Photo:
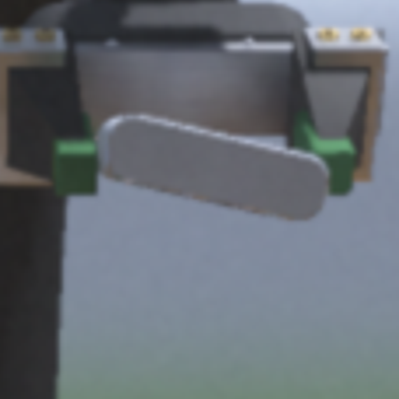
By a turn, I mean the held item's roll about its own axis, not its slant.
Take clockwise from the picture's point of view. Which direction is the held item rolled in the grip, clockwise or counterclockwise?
clockwise
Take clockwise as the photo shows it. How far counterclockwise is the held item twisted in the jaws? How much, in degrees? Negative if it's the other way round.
-13
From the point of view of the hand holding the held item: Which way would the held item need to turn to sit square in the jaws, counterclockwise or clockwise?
clockwise
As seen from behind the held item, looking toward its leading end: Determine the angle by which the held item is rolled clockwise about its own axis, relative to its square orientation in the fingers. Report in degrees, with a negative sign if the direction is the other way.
-13
